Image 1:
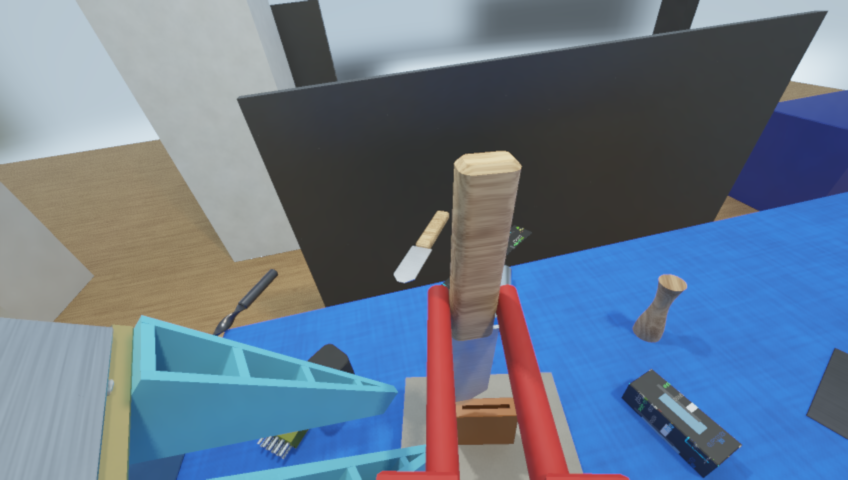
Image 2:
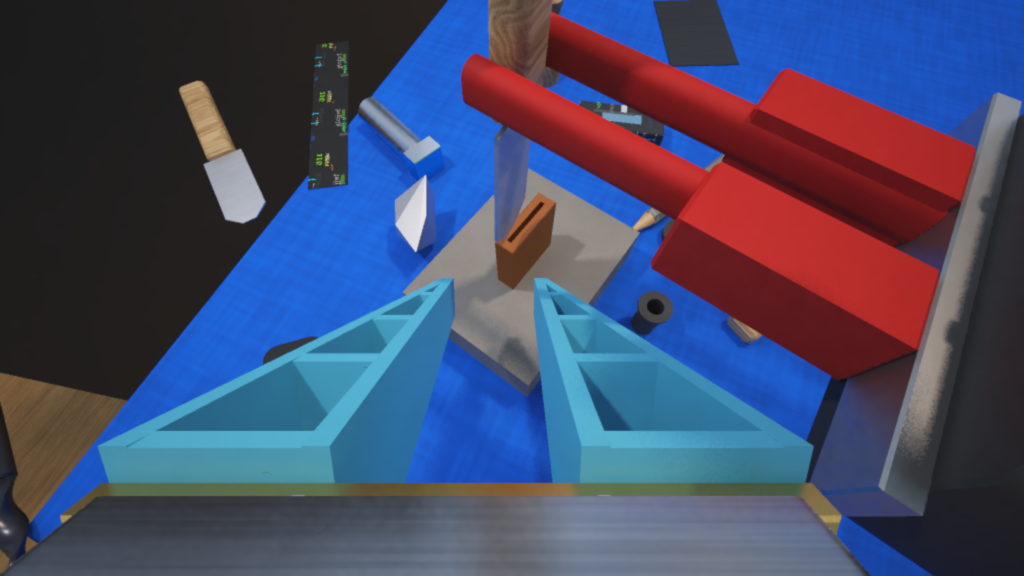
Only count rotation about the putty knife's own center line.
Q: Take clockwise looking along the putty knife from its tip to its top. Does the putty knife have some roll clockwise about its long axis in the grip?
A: yes
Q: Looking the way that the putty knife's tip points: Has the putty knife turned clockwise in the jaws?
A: no
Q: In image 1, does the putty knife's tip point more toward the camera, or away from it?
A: away
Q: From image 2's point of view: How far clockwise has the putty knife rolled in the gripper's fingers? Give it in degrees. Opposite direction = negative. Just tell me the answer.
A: -11
